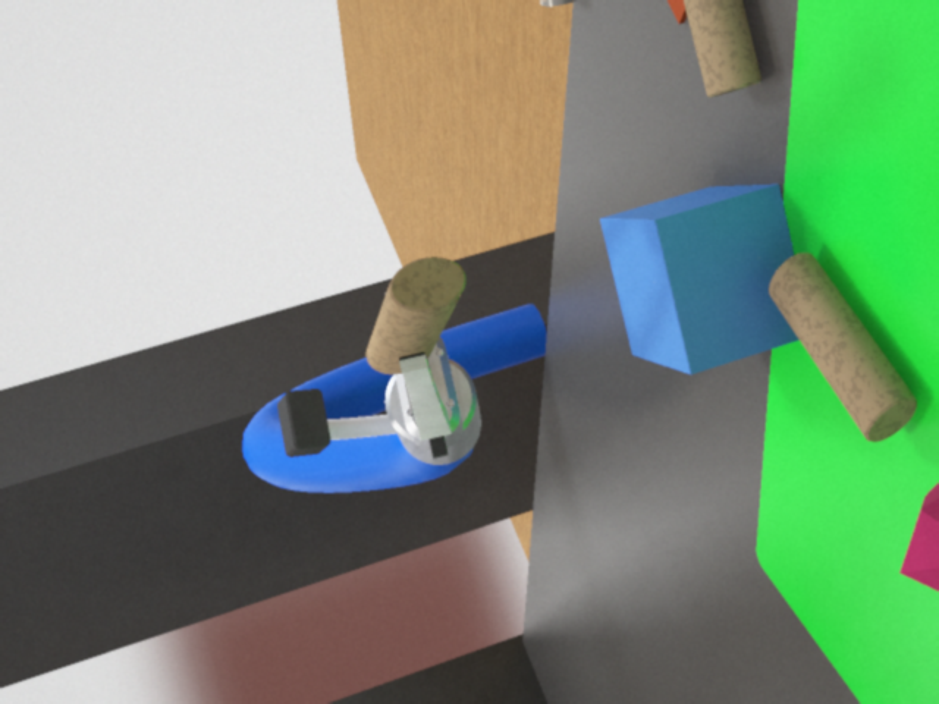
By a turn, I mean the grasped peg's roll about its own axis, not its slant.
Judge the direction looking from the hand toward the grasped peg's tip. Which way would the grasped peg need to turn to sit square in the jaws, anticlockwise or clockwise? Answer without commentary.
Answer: Anticlockwise

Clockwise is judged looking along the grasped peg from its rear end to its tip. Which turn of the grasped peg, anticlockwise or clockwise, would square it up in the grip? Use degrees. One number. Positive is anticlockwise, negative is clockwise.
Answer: 10

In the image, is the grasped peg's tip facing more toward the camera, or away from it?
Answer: Toward

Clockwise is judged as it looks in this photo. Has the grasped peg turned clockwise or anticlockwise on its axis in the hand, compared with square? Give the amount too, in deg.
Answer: 10 deg anticlockwise
